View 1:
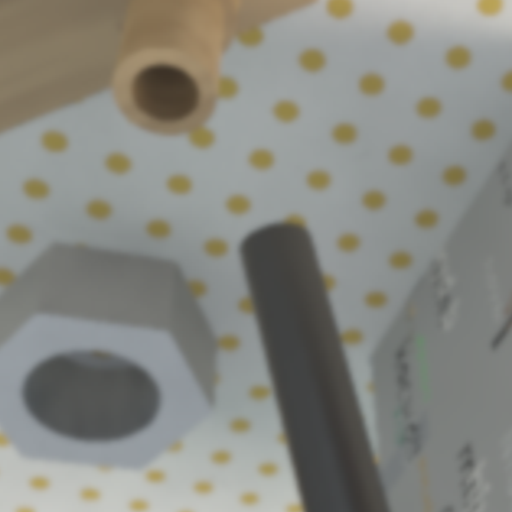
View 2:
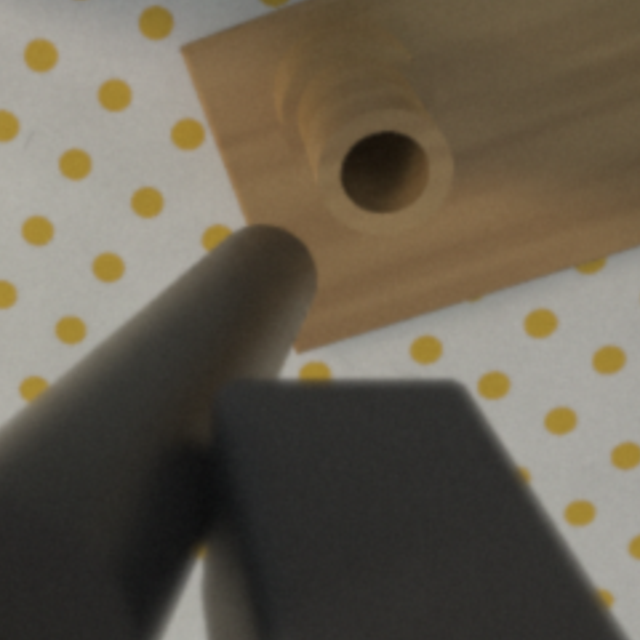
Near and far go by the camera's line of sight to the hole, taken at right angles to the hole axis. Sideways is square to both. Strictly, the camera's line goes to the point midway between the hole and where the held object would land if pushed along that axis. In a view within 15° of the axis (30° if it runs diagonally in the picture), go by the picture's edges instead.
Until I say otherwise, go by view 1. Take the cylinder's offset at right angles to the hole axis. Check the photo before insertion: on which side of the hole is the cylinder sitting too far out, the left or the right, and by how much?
The right, 15.0 mm

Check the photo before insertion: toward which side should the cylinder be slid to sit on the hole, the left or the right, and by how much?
The left, 15.0 mm

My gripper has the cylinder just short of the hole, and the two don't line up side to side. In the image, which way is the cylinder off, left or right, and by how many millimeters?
Right, 15.0 mm

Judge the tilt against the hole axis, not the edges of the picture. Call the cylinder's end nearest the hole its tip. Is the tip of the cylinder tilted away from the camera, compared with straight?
No

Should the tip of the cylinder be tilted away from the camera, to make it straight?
Yes

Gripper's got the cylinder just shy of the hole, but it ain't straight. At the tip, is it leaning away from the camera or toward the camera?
Toward

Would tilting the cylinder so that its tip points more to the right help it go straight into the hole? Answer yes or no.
yes

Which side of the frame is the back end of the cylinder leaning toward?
Right
